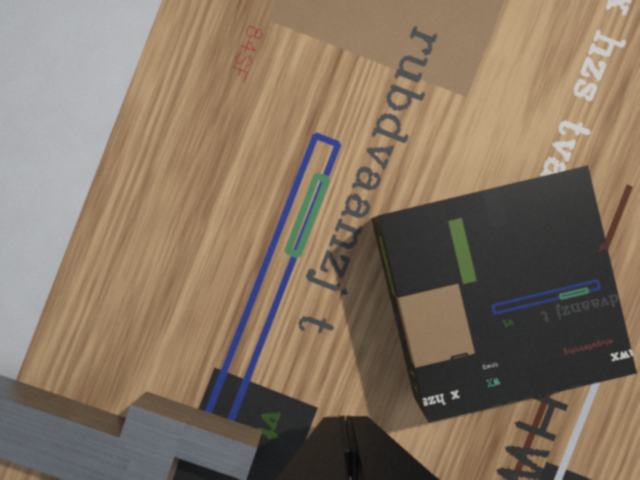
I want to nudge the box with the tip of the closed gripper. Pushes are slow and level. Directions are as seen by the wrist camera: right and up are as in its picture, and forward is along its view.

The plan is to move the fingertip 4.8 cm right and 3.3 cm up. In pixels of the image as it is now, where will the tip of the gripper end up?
(483, 335)

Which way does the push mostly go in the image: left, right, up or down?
right

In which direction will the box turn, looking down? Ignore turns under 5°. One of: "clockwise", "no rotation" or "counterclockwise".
counterclockwise
